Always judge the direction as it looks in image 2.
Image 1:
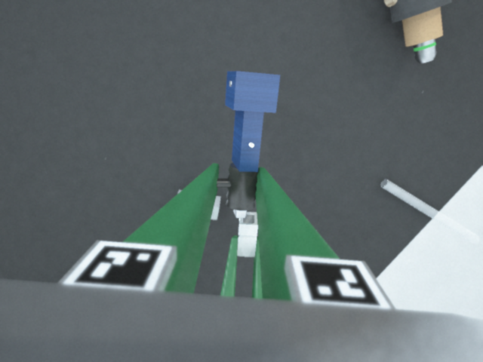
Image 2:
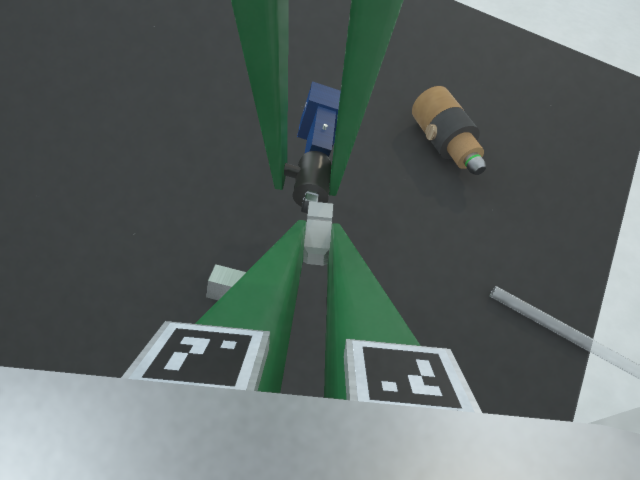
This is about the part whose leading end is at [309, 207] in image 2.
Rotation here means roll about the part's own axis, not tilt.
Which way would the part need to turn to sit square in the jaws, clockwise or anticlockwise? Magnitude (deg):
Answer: Anticlockwise, 13°
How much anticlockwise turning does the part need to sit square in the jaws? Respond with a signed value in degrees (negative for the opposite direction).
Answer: +13
